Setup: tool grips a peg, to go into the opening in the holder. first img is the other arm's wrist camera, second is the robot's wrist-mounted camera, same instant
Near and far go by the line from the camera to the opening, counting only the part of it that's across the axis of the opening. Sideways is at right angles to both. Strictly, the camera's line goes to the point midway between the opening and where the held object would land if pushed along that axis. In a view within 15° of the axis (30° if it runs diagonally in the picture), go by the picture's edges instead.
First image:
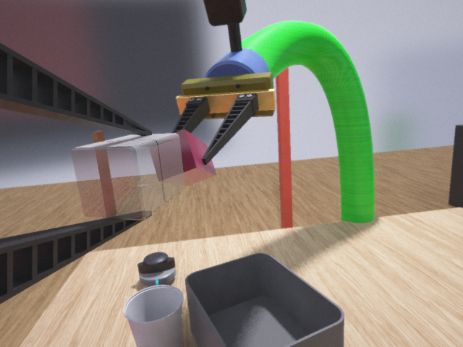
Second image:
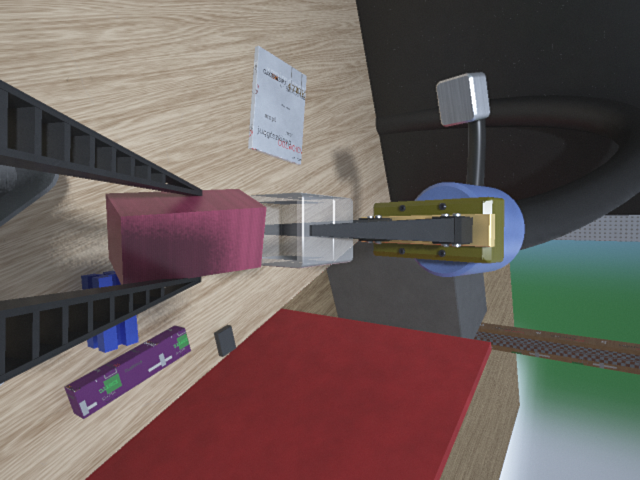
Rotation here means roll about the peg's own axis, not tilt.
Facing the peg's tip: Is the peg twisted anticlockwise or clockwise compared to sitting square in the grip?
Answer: anticlockwise

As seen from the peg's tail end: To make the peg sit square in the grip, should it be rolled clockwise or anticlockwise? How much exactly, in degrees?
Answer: anticlockwise, 20.9 deg

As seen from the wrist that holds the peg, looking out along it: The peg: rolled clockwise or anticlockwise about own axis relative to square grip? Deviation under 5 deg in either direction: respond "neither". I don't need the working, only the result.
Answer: clockwise
